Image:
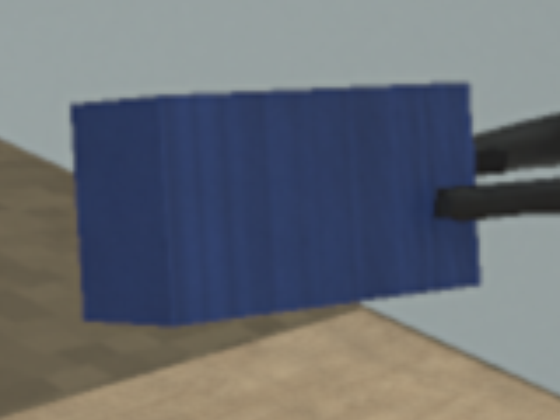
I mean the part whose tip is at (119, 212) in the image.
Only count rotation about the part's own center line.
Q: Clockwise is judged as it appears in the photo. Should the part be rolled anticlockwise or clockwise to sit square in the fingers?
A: clockwise
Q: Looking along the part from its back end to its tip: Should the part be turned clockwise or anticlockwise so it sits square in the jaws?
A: anticlockwise
